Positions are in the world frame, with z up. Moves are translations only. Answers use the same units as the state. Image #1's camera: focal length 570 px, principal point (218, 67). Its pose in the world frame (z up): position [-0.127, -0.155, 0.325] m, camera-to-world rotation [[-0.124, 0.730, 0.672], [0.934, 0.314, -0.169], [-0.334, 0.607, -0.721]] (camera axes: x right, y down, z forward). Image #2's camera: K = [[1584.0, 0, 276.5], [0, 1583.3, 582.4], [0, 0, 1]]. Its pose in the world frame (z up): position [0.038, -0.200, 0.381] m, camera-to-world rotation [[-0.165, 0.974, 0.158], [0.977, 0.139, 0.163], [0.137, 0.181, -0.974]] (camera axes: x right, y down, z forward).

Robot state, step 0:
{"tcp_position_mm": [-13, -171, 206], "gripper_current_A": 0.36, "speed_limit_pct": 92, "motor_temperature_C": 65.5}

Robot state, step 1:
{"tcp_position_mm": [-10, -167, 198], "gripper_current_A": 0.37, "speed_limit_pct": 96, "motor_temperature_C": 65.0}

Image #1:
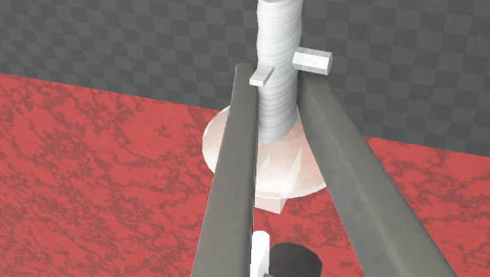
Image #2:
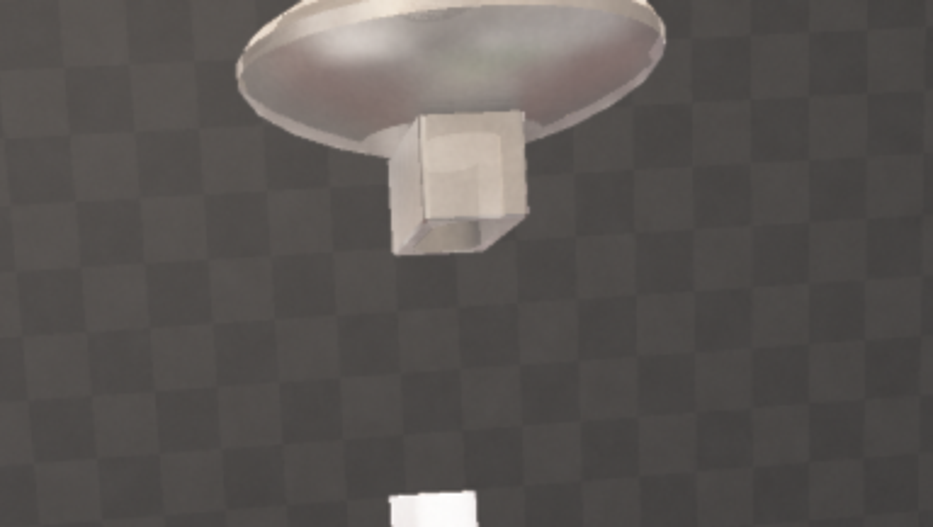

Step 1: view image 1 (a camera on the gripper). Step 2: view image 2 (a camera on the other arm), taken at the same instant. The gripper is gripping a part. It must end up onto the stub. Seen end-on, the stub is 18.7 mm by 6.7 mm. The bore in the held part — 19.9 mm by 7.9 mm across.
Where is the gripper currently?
[-10, -167, 198]
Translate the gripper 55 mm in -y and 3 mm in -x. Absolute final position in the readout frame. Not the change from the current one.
[-13, -222, 198]
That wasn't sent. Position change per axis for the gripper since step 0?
[3, 4, -8]
